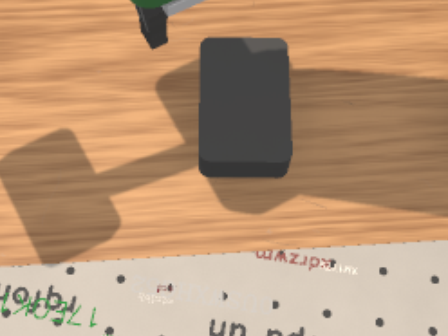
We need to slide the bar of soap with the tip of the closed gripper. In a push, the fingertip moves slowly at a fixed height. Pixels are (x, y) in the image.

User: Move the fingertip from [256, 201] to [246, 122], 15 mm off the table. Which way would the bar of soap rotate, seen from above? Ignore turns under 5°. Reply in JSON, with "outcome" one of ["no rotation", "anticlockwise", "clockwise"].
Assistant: {"outcome": "no rotation"}

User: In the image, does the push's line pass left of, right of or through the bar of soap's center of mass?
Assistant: Through it

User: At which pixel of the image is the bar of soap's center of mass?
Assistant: [243, 106]
